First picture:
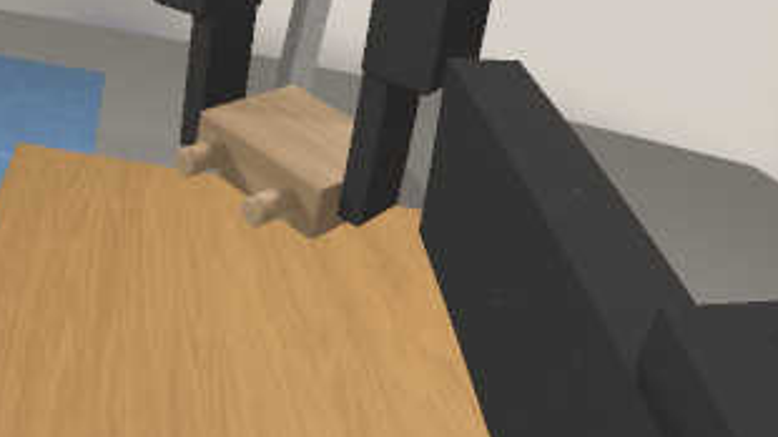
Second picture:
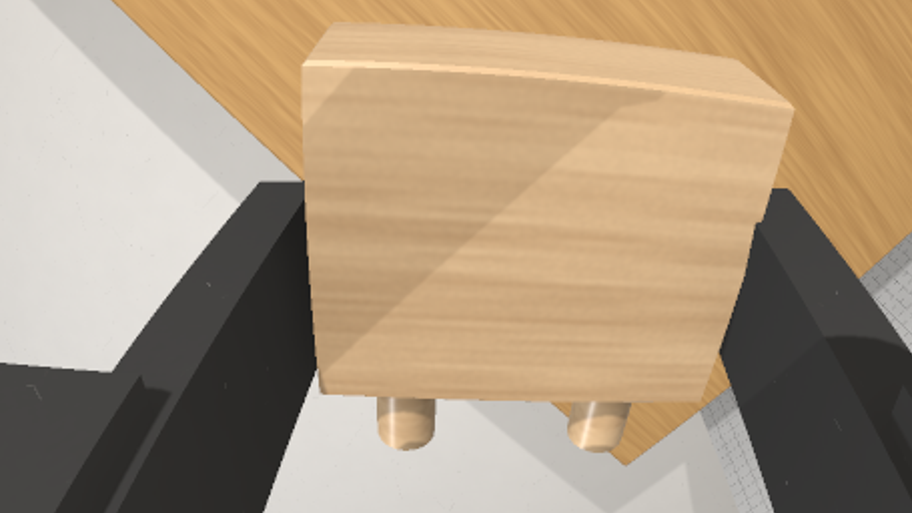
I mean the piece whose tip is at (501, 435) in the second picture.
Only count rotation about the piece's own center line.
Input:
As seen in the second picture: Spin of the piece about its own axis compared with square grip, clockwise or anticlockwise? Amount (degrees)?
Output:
anticlockwise, 6°
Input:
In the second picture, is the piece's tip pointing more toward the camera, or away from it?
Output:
away
